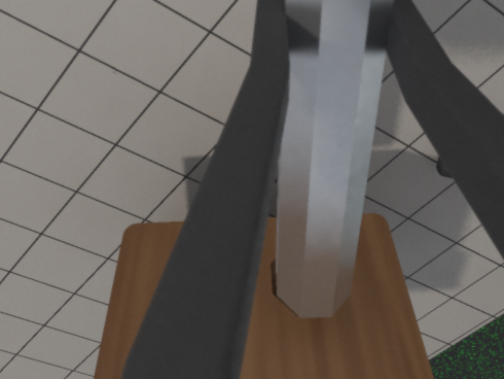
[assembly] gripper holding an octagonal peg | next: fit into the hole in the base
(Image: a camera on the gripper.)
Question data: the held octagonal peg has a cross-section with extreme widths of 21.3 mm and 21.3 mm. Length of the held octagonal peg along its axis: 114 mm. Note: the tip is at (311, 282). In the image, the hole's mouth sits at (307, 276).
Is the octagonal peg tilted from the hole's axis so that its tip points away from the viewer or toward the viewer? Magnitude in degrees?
Toward, 1 deg
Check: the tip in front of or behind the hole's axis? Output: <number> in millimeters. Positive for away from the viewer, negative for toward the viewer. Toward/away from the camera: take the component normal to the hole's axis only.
-6.7
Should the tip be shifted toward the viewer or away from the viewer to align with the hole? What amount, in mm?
Away, 6.7 mm
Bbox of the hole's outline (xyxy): [270, 242, 346, 315]
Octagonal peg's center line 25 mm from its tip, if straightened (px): (316, 228)
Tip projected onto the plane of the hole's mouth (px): (310, 298)
